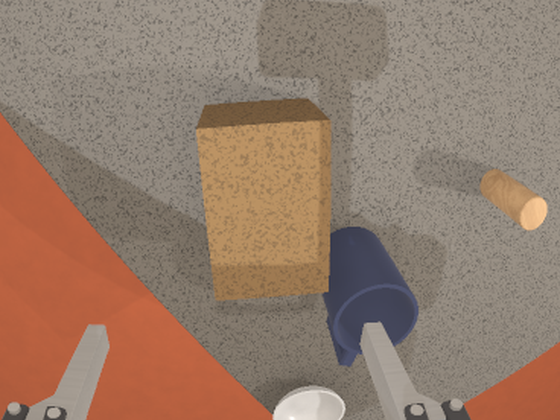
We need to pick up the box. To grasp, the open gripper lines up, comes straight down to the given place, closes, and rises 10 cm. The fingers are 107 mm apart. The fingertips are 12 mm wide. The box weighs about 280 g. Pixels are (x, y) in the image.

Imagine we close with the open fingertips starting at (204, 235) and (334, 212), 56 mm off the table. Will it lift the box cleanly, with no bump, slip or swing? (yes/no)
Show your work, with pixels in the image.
Way in: clear.
The fingers overlap it by 36 mm from their tips.
Width at the pads: 90 mm
Once gripped, the pads press on it about 5° from head-on.
Weight: about 280 g
Center of mass: (264, 194), 22 mm horizontally from the middle of where it's gripped
The pads can hold that.
Answer: yes
